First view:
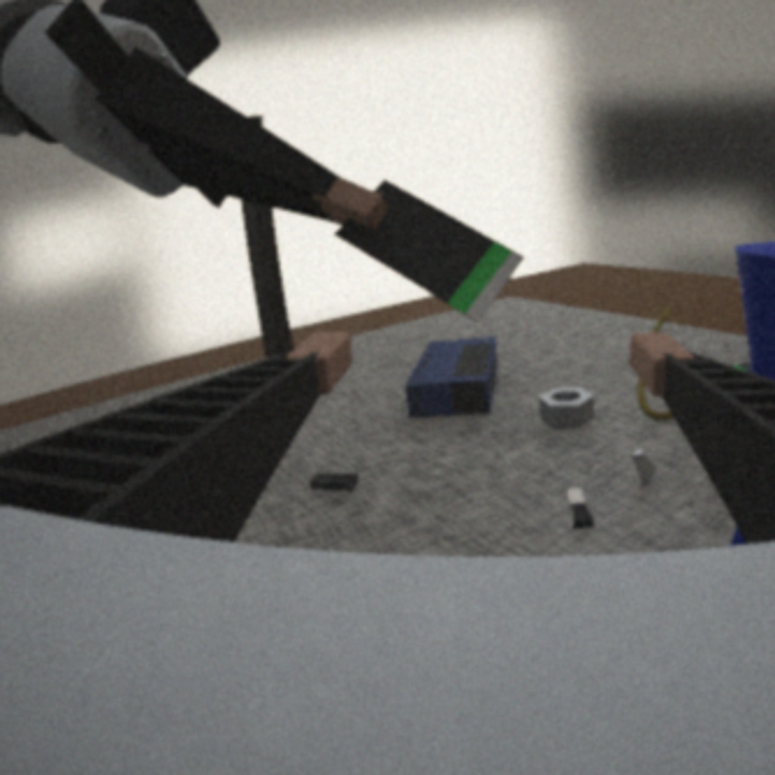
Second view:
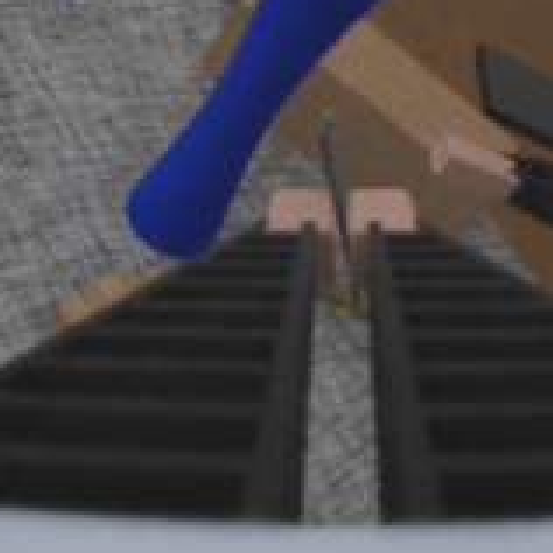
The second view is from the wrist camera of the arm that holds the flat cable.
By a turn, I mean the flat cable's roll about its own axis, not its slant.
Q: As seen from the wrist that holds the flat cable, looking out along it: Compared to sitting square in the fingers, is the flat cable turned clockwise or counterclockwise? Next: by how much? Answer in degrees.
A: counterclockwise, 12°
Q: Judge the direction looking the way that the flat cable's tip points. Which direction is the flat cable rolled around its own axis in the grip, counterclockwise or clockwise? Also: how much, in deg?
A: counterclockwise, 12°
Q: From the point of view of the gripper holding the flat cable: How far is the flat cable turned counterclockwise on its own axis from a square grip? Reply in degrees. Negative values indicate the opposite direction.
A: 12
